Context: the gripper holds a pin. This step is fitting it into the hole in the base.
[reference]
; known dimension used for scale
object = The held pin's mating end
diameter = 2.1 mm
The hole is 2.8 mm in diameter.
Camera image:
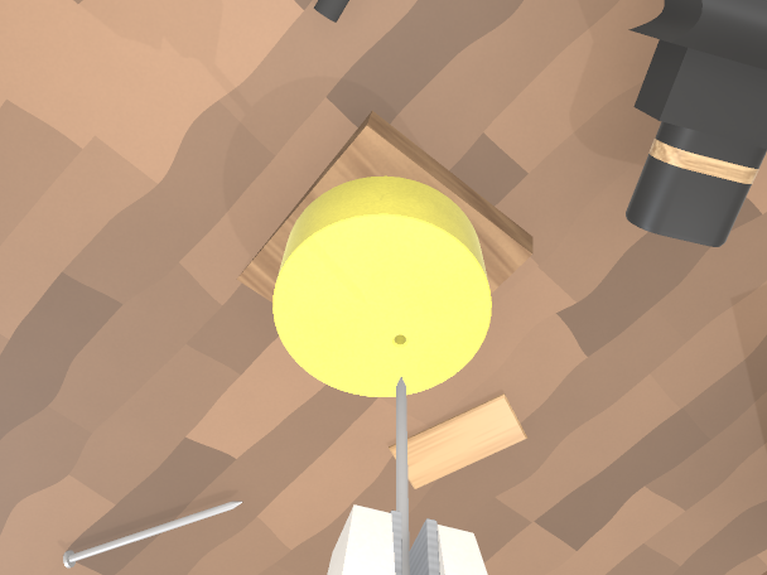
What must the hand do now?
It's lined up and straight, so slide it straight in.

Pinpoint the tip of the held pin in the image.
(401, 377)

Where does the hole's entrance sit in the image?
(400, 341)

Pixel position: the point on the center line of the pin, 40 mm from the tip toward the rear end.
(402, 529)

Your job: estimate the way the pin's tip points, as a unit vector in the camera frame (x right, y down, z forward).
[-0.02, -0.46, 0.89]

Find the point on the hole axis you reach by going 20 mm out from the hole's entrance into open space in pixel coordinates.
(401, 398)

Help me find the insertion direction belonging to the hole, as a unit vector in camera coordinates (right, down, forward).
[-0.02, -0.46, 0.89]

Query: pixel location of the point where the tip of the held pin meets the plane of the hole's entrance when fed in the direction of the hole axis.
(400, 341)
